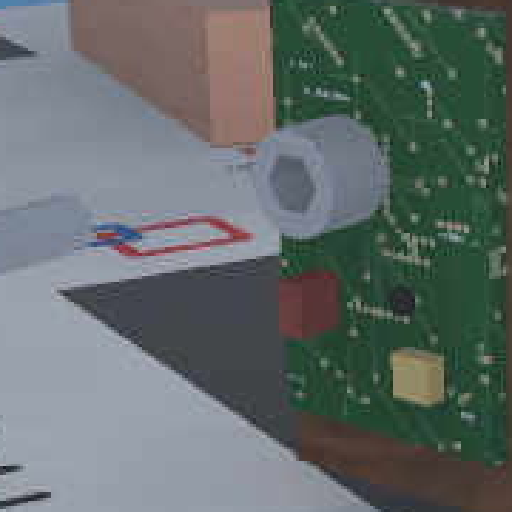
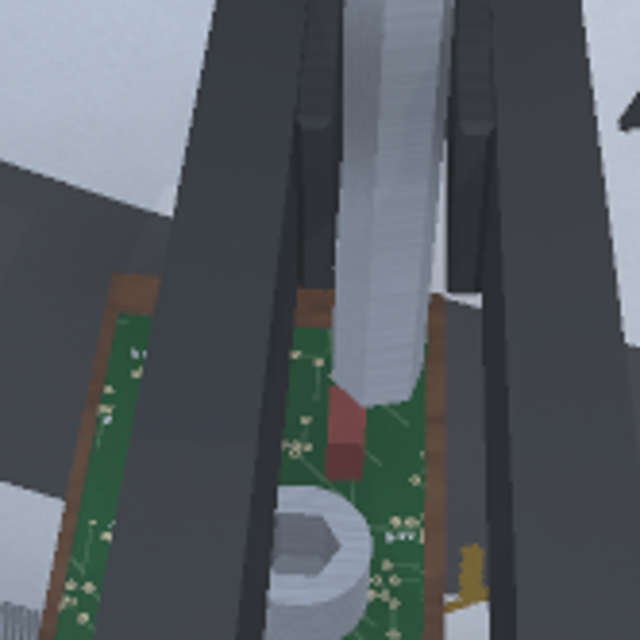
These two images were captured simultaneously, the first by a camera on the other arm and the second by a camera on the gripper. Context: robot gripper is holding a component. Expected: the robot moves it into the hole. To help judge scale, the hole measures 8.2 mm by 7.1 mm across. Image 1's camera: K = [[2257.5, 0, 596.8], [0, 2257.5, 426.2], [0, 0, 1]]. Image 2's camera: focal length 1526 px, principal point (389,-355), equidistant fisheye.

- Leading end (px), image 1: (75,222)
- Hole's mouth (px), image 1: (291,184)
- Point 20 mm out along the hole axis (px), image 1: (175,218)
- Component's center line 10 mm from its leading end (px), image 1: (7,241)
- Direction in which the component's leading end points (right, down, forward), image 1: [0.59, -0.28, 0.76]
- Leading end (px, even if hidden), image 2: (377,376)
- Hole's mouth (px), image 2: (298,543)
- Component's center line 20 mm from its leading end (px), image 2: (387,214)
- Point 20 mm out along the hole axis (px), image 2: (298,430)
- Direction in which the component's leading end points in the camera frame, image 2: [-0.04, 0.90, 0.44]
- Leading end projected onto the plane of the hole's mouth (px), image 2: (365,553)
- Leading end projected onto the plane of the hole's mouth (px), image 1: (254,171)
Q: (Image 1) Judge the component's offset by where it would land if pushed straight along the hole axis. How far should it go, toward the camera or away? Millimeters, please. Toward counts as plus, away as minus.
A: +6 mm
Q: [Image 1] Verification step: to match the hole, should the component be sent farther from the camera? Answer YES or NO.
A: NO
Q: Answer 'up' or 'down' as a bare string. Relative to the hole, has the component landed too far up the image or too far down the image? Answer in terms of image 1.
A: up
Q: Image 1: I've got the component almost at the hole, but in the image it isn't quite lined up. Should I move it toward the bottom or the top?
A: bottom
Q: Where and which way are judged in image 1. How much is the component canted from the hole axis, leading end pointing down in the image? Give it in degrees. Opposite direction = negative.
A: 0
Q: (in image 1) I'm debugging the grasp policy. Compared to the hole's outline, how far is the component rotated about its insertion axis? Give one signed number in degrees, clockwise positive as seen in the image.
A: -14°
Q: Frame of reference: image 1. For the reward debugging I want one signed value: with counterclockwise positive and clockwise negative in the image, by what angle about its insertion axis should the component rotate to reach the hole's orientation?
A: -14°
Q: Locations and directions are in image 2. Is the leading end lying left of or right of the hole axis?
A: Right
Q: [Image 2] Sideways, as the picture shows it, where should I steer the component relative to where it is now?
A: Further left
